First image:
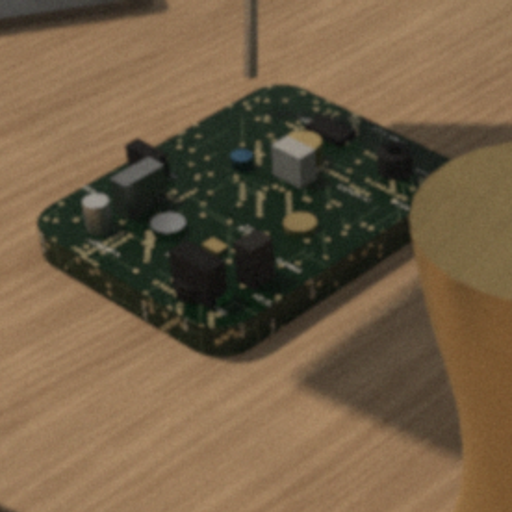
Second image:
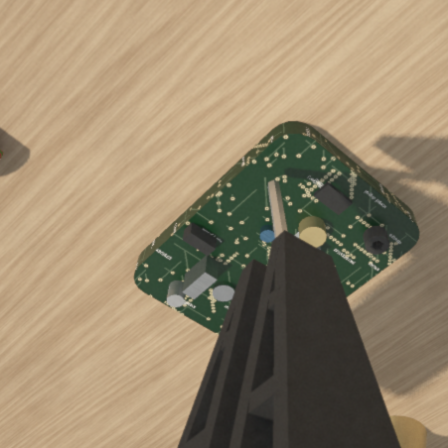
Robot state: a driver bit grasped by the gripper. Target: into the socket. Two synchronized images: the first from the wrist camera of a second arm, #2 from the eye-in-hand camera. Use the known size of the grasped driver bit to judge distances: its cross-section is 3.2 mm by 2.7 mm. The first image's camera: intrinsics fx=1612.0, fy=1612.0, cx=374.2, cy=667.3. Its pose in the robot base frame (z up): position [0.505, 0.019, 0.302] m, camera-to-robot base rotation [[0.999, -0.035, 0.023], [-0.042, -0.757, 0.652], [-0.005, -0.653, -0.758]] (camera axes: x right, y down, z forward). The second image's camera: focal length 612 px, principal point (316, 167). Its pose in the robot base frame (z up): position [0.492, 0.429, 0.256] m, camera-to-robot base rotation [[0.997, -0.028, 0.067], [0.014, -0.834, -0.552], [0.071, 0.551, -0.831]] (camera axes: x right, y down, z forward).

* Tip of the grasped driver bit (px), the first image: (250, 76)
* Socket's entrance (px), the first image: (395, 149)
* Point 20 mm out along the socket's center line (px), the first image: (395, 57)
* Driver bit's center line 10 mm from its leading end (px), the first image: (251, 29)
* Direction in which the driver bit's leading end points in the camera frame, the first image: [-0.06, 0.71, 0.70]
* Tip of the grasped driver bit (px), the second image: (273, 184)
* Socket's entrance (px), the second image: (377, 246)
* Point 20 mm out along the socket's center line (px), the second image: (389, 296)
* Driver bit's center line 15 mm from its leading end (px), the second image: (278, 216)
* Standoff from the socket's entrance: 3.1 mm
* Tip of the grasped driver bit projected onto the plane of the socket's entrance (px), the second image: (273, 178)
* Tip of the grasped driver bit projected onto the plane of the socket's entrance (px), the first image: (251, 89)

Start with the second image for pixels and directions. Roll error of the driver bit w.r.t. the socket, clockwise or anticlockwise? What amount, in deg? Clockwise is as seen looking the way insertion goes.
Can't tell exactly from this view: somewhere between 7.0° clockwise and 21.0° anticlockwise. I'd look again from closer, or from another side.

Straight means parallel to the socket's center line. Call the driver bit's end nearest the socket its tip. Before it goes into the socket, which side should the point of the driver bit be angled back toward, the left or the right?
It should be angled back toward the right.

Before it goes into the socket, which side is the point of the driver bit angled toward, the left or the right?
It's angled toward the left.

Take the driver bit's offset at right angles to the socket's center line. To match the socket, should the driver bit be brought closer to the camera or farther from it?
Farther

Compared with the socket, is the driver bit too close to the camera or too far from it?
Too close

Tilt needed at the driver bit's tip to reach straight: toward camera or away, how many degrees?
Toward, 3.9°

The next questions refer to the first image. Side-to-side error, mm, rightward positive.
-29.5 mm

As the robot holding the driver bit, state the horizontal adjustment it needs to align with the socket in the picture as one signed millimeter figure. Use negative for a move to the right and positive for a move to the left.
-29.5 mm
